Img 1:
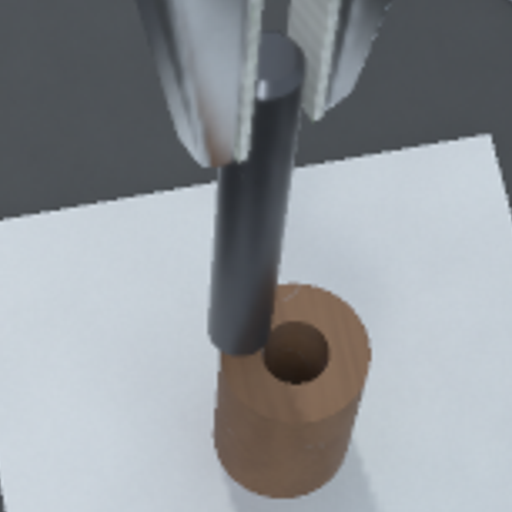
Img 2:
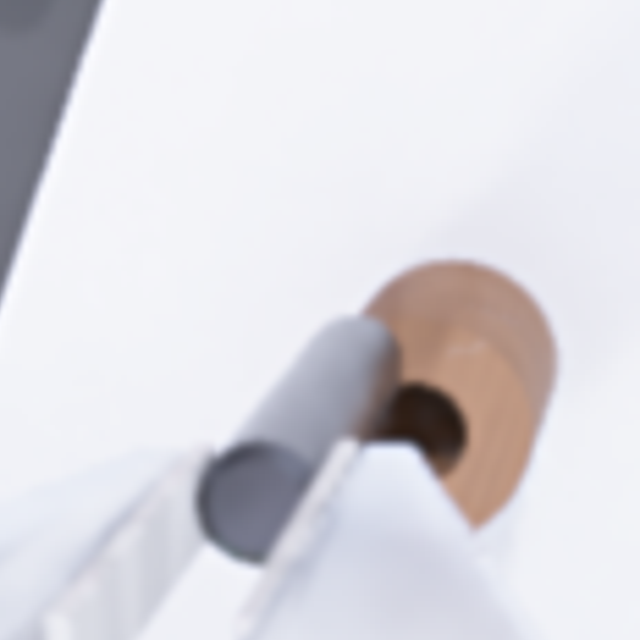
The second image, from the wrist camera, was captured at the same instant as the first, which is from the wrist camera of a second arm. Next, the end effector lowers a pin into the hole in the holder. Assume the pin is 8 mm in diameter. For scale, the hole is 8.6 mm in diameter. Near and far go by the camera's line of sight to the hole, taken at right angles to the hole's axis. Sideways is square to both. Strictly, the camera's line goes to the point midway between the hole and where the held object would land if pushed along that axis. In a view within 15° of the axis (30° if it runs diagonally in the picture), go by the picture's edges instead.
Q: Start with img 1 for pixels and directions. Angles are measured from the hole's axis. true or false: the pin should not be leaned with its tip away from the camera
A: false
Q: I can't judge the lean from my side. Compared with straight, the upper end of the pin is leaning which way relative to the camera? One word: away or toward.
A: away
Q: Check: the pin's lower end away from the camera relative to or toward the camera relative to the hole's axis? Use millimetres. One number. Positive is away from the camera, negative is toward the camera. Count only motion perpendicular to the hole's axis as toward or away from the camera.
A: +1.4
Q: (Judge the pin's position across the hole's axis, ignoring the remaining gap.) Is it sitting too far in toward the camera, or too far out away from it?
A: Too far out away from it
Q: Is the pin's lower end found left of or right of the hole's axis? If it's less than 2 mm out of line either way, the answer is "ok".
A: left
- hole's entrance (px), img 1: (295, 352)
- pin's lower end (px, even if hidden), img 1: (238, 332)
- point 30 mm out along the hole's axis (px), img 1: (318, 222)
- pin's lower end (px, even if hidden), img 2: (354, 361)
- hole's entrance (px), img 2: (415, 433)
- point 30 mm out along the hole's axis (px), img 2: (354, 548)
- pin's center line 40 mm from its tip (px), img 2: (279, 473)
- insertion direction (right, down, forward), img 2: [0.04, -0.19, 0.98]
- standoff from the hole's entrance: 0.4 mm
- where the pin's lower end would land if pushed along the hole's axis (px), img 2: (355, 360)
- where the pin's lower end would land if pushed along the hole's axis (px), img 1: (238, 334)
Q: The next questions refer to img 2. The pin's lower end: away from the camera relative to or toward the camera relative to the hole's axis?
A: toward
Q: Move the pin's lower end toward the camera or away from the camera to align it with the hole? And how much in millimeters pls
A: away, 2.6 mm
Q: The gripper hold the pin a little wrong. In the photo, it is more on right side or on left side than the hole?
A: Left side
